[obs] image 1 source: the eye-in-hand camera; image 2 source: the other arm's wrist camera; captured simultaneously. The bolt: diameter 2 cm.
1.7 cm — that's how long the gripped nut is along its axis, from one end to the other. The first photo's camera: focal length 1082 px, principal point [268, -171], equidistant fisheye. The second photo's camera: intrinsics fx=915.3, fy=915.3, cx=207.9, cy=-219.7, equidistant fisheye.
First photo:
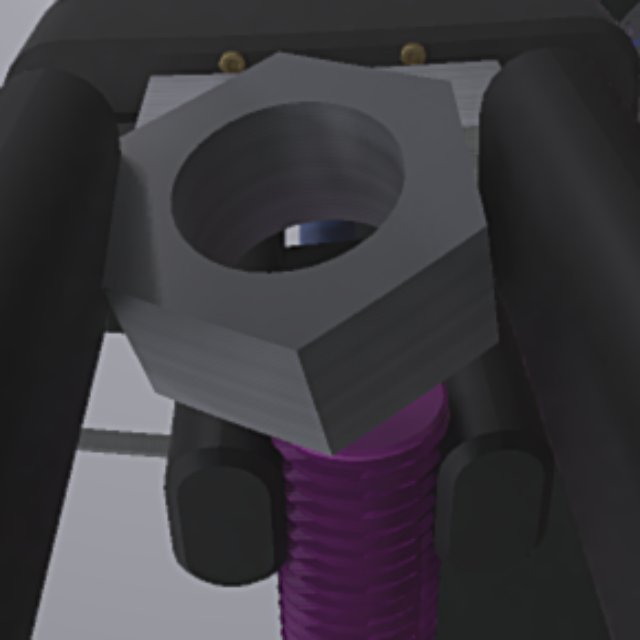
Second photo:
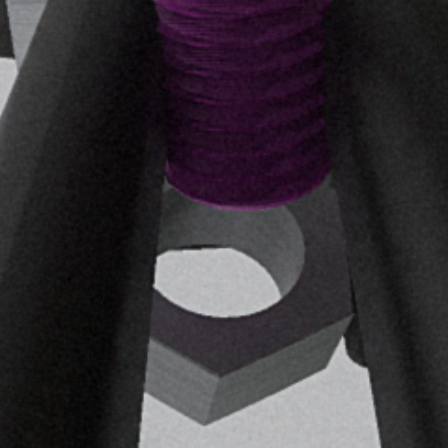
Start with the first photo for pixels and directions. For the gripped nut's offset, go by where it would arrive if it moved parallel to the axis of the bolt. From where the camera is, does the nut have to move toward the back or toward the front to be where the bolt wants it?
back
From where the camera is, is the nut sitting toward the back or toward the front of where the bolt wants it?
front
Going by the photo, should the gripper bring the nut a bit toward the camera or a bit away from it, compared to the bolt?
A bit away from the camera, 2.8 mm.
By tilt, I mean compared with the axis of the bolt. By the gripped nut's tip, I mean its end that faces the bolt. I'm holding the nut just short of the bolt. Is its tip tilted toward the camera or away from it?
Away from the camera.
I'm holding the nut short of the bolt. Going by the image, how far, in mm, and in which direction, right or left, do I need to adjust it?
3.7 mm, right
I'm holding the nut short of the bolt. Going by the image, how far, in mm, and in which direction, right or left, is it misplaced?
3.7 mm, left
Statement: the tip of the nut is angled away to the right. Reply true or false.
true
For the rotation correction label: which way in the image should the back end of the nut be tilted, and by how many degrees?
Right, 8°
